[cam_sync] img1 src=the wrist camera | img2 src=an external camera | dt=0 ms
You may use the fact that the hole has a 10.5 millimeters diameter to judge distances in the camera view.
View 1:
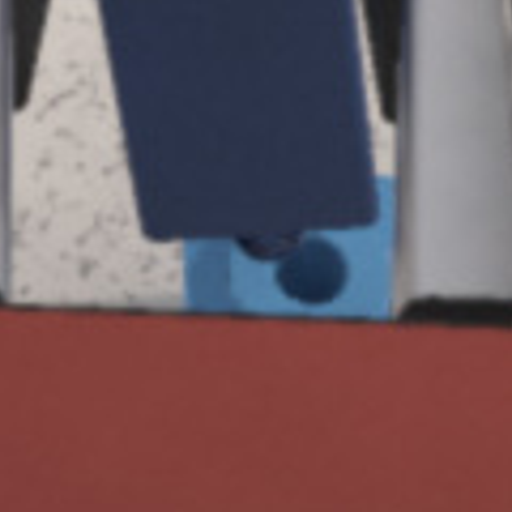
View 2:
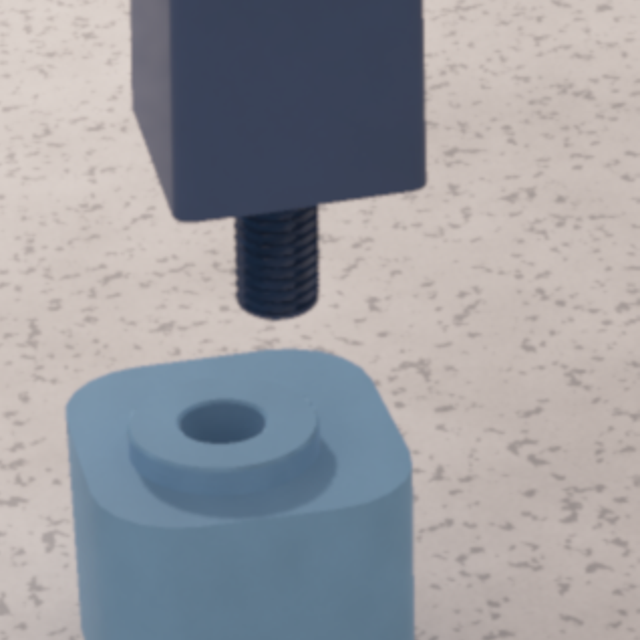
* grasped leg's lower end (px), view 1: [268, 230]
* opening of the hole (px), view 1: [310, 269]
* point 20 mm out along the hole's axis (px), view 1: [318, 188]
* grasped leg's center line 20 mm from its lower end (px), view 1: [255, 140]
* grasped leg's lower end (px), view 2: [277, 298]
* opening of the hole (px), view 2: [222, 421]
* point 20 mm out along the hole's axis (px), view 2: [215, 275]
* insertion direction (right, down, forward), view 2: [0.13, 0.88, 0.46]
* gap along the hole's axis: 20 mm
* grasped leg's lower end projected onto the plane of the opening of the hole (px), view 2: [282, 442]
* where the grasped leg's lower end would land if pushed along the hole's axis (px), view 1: [263, 307]
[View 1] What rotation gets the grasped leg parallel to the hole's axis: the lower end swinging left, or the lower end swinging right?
left
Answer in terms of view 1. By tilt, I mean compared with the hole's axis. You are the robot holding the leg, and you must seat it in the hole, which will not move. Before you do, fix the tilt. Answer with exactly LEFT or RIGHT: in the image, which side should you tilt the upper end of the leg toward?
RIGHT
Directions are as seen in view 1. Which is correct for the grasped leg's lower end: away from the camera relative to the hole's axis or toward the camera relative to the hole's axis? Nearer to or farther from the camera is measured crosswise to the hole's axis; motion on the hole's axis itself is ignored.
toward
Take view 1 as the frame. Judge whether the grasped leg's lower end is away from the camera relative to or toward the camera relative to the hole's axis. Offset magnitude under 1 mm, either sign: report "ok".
toward
